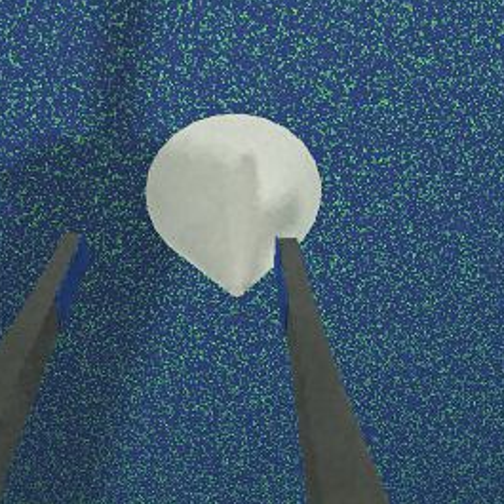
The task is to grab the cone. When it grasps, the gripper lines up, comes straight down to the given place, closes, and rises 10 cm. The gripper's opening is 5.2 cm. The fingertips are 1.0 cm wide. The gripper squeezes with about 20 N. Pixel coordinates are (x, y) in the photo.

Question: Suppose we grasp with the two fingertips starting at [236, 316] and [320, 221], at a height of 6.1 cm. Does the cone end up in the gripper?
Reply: No.
